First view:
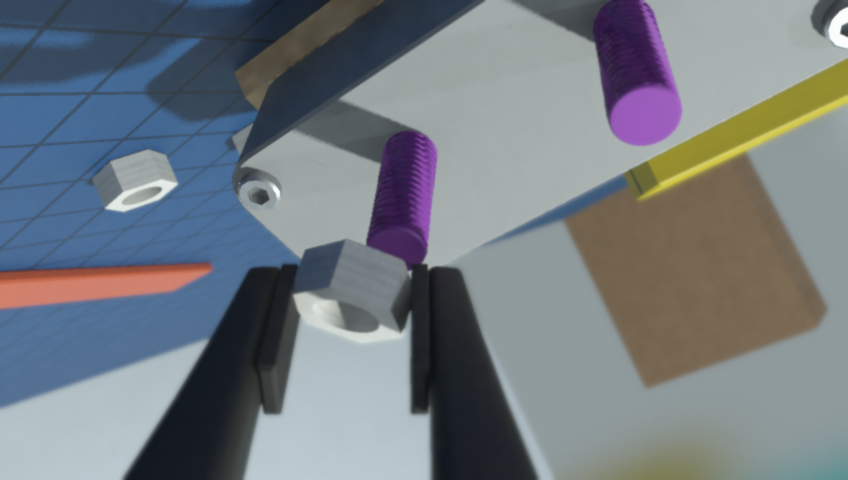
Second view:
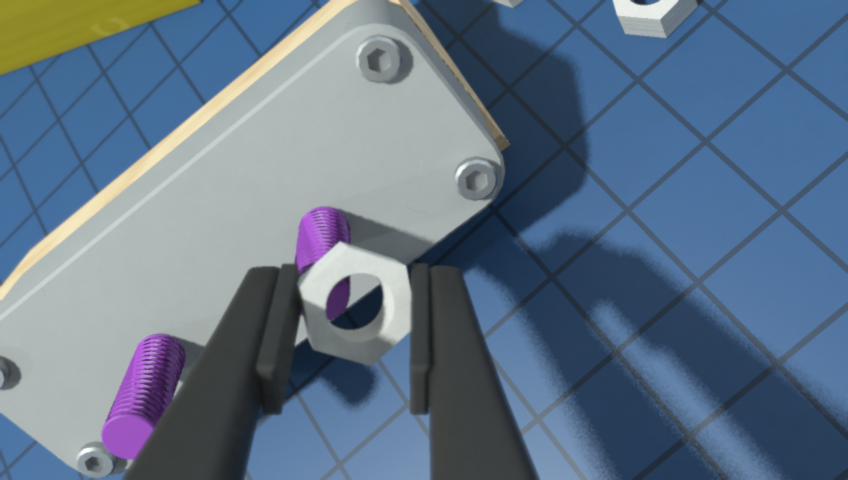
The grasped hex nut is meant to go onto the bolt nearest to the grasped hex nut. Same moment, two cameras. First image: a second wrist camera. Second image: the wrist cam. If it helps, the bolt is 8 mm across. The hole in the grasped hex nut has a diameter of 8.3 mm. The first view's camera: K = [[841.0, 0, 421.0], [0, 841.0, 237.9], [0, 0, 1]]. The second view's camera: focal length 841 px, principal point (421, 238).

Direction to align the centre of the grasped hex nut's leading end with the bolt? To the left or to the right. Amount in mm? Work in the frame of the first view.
Right, 4 mm
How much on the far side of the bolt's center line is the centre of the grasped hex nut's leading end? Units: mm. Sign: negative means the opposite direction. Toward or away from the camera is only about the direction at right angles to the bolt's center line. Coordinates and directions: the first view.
2
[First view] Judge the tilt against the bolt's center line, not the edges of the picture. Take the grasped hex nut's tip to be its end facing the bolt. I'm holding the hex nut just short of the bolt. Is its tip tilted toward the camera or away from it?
Toward the camera.
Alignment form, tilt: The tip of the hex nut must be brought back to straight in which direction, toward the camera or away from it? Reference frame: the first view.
The tip must be brought back 20° away from the camera.
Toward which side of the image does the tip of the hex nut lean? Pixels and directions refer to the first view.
Right
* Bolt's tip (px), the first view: (395, 251)
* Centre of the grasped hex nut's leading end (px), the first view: (361, 268)
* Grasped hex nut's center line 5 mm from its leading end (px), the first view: (350, 303)
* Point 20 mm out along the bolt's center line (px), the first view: (377, 375)
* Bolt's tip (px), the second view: (320, 296)
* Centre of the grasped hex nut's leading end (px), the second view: (351, 297)
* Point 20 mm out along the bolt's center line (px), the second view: (313, 384)
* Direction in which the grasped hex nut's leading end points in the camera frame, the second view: [-0.24, -0.10, 0.97]
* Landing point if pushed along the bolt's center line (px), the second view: (351, 288)
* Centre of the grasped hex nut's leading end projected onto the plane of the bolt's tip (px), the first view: (364, 255)
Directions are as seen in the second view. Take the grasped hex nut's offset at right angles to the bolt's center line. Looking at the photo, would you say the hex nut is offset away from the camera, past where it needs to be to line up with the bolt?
No
